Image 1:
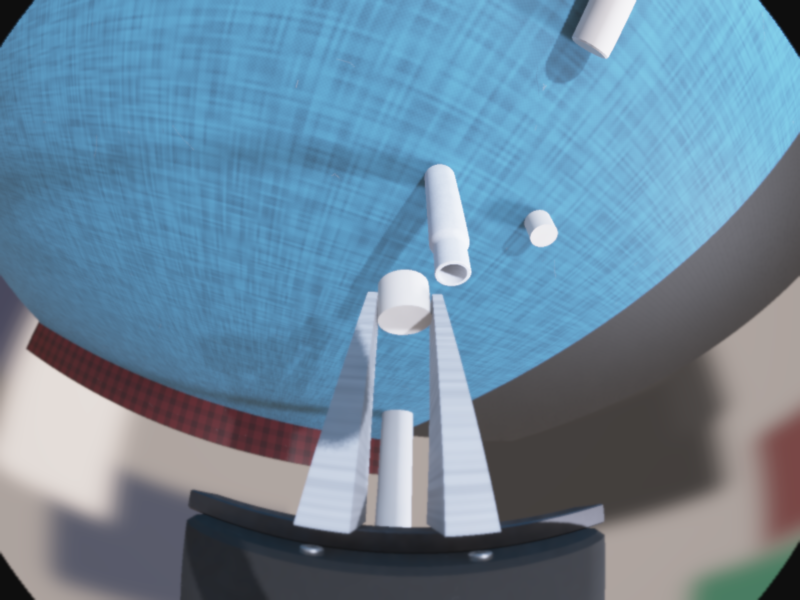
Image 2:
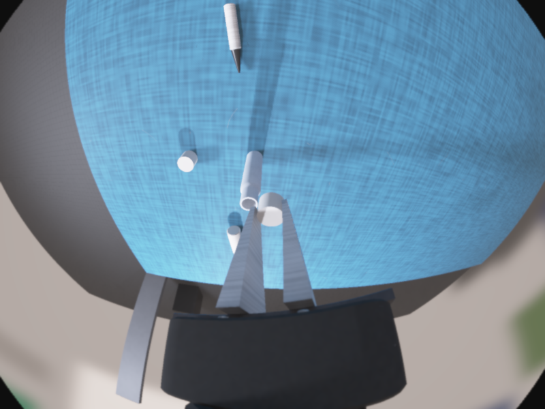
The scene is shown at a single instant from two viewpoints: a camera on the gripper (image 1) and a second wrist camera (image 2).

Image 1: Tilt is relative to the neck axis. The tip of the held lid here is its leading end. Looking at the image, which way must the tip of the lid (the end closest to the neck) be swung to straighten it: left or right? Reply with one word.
right

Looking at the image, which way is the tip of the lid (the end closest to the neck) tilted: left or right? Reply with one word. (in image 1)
left

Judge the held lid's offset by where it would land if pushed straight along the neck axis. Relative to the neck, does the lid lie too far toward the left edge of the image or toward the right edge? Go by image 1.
It lies too far toward the left edge.

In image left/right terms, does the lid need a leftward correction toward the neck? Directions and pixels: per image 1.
No
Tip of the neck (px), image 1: (452, 274)
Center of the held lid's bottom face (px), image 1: (402, 286)
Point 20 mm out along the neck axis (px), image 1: (457, 316)
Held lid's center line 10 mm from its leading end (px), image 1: (404, 308)
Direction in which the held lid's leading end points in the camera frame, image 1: [-0.04, -0.80, 0.60]
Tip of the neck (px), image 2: (248, 204)
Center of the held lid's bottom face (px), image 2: (272, 202)
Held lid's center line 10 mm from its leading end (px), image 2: (271, 211)
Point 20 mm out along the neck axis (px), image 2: (246, 222)
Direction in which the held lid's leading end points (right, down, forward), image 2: [0.08, -0.67, 0.74]
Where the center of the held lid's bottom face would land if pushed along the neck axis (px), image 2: (271, 197)
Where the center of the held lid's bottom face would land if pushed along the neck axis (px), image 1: (403, 274)
